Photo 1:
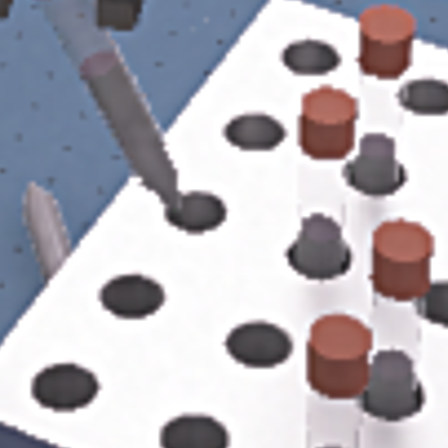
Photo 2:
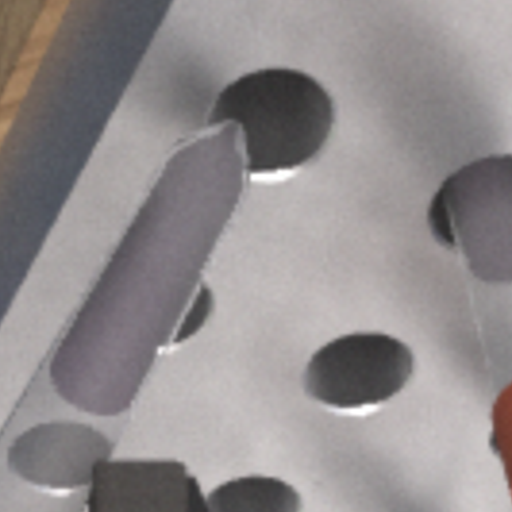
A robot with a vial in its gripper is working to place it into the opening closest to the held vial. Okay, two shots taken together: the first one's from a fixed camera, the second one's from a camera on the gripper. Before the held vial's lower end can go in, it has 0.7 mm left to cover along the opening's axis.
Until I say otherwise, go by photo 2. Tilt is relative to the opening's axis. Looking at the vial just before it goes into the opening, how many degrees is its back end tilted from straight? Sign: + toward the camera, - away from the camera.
+5.9°
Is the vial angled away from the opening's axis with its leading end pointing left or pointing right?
Right
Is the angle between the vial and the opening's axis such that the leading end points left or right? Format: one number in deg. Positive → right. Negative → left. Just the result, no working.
22.4
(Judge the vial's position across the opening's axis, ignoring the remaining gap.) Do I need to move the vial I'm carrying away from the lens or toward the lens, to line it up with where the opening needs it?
I need to move it away from the lens.
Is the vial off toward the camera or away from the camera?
toward the camera
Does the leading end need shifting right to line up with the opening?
Yes
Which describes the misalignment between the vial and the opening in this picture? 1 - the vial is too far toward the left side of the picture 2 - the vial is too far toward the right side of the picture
1
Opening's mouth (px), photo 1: (195, 211)
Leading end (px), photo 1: (176, 207)
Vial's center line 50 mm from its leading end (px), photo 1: (90, 48)
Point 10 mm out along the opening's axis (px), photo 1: (196, 179)
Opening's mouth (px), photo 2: (270, 126)
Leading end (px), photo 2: (232, 129)
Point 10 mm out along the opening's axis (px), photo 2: (279, 180)
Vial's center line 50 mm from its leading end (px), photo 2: (74, 412)
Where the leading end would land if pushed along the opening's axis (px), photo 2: (232, 125)
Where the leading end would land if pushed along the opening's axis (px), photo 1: (176, 209)
